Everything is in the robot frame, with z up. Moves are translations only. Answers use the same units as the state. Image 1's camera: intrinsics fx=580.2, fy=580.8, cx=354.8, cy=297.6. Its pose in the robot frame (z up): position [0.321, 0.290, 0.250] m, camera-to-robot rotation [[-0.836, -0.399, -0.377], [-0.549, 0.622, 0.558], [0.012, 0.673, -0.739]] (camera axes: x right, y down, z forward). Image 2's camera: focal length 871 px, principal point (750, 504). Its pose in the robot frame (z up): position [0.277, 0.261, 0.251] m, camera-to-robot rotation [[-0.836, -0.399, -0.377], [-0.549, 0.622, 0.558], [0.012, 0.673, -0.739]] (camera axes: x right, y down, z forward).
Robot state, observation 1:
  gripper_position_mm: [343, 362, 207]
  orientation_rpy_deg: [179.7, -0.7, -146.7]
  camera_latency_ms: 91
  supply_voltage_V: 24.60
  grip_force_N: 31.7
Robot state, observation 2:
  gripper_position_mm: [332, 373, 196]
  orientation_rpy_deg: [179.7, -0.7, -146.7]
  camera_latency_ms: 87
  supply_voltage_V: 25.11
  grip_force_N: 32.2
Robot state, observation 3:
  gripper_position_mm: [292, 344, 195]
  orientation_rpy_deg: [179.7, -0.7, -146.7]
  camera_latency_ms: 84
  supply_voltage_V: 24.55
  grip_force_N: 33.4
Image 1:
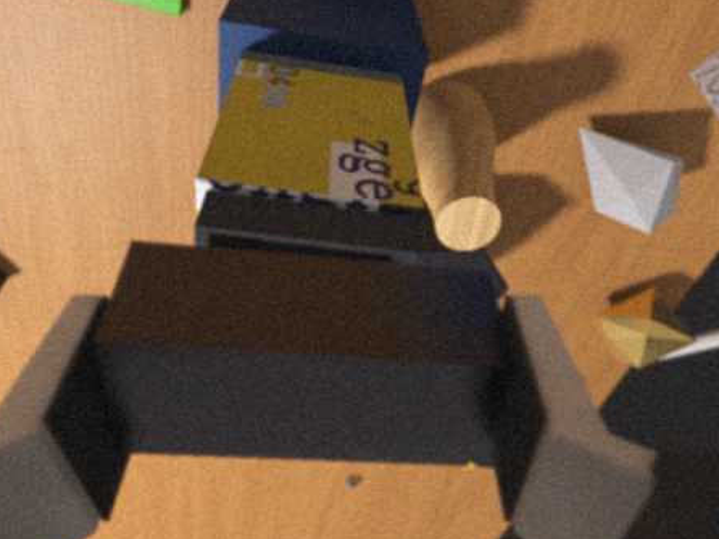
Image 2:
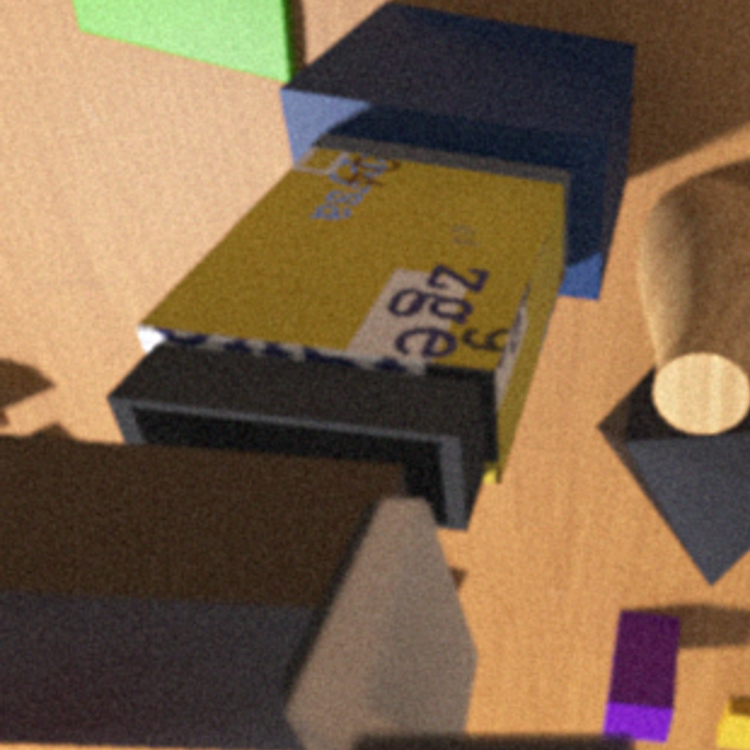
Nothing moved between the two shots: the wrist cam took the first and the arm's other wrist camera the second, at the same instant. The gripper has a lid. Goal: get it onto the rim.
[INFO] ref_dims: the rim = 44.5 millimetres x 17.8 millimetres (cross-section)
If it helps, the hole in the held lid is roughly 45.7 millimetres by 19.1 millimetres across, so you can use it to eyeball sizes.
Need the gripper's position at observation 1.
[343, 362, 207]
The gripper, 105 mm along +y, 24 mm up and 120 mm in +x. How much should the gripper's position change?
[120, 105, 24]
